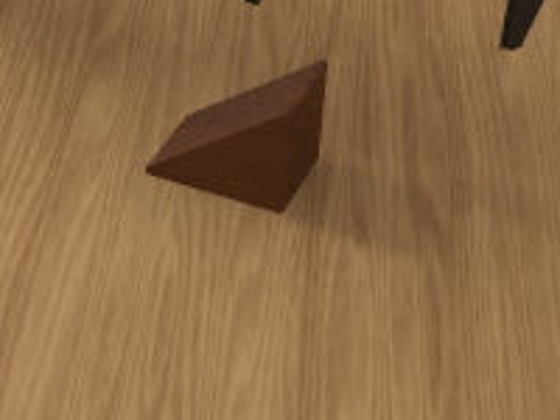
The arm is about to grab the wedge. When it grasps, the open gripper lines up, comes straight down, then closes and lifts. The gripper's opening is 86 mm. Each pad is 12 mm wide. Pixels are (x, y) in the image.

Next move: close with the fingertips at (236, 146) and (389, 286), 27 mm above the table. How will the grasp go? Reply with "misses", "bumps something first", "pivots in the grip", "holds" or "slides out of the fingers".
bumps something first
